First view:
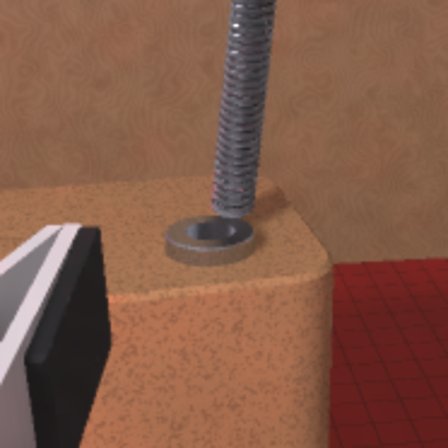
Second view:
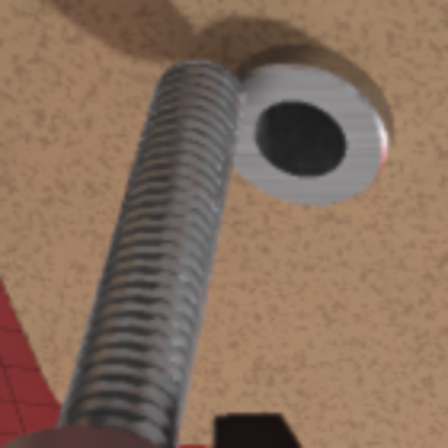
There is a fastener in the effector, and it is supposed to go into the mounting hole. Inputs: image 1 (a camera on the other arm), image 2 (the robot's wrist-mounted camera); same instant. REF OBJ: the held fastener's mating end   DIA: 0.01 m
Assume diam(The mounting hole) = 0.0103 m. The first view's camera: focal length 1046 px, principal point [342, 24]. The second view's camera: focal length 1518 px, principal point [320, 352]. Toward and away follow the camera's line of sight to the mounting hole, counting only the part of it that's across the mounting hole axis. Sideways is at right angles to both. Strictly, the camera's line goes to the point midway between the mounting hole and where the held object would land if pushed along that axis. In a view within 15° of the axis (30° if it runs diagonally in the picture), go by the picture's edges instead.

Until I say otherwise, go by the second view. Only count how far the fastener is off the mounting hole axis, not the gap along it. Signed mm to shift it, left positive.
-11.5 mm
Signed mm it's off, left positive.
11.5 mm
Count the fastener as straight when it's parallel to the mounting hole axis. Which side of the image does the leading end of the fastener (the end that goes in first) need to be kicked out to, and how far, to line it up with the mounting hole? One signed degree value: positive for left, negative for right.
-6.6°
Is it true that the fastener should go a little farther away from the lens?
Yes
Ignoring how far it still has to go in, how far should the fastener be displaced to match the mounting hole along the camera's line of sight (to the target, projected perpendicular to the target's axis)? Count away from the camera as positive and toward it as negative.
+0.9 mm
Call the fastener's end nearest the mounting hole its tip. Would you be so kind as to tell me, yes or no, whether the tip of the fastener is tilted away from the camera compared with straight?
Yes
